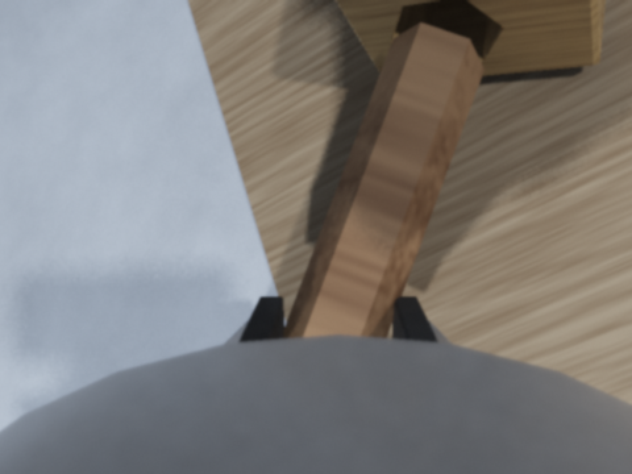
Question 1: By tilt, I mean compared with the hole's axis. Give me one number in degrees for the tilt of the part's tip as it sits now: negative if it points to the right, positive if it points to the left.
-12°
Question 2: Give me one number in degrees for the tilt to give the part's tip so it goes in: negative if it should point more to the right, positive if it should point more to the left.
+12°
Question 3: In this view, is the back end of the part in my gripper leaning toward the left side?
Yes
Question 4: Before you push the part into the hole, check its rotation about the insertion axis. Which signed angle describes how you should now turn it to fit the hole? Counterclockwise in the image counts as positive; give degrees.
+24°
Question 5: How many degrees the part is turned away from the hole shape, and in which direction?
24° clockwise
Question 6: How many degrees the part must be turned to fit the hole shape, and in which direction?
24° counterclockwise
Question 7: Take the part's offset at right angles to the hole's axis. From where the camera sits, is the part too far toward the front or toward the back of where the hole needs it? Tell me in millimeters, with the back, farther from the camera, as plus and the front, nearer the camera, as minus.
+2.1 mm
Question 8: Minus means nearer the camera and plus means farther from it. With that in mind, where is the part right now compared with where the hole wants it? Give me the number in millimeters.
+2.1 mm
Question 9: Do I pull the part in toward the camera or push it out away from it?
Pull it in toward the camera, 2.1 mm.
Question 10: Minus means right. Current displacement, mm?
0.9 mm
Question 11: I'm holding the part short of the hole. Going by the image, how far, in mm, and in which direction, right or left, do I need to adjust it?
0.9 mm, right
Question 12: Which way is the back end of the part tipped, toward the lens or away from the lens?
Away from the lens
